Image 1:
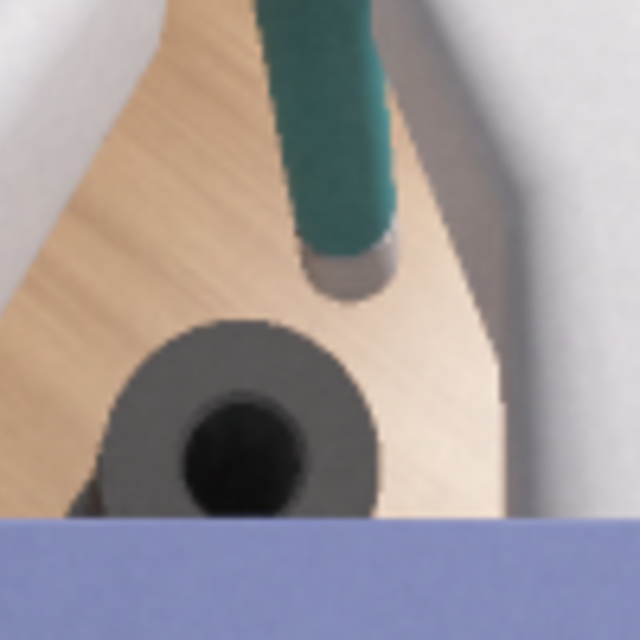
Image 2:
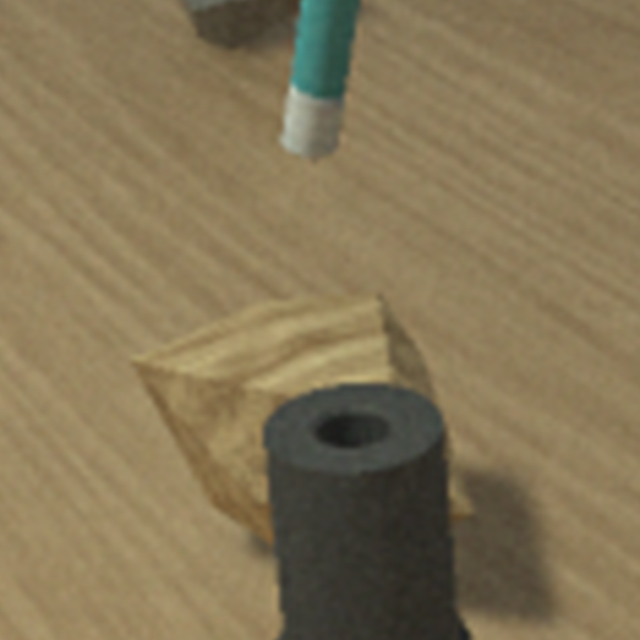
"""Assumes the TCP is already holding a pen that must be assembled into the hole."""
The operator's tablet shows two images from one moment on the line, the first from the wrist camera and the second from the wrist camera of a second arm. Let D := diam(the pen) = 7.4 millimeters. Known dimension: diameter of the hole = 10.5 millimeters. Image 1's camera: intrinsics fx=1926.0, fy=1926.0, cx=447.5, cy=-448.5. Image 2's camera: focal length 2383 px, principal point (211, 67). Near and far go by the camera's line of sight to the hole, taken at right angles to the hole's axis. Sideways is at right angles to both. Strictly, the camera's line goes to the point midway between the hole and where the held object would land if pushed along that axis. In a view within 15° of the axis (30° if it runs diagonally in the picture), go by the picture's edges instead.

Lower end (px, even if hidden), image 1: (351, 258)
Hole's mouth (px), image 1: (242, 461)
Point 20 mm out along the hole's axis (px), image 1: (276, 380)
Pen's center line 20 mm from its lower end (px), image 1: (335, 139)
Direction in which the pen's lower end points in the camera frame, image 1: [0.01, 0.67, 0.75]
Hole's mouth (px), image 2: (353, 425)
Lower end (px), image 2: (309, 150)
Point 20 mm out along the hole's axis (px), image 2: (341, 294)
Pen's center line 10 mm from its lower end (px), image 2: (319, 82)
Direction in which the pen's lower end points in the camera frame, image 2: [-0.11, 0.89, 0.44]
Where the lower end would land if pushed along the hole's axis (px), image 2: (333, 428)
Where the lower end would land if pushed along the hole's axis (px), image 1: (268, 444)
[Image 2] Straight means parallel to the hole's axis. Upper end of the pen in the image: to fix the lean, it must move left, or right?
left
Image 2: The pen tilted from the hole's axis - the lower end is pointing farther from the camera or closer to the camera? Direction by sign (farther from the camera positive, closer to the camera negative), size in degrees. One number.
6
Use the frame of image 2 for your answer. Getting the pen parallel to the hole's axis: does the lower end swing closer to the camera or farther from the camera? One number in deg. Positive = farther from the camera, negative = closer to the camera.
-6
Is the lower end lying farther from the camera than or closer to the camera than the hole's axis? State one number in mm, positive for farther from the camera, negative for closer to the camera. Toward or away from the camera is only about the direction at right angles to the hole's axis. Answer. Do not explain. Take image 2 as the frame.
-0.3
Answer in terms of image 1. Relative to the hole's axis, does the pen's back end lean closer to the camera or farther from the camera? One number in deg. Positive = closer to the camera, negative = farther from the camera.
6
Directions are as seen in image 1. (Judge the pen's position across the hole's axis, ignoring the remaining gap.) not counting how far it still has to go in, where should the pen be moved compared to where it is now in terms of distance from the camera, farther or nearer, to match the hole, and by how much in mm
nearer, 2.2 mm
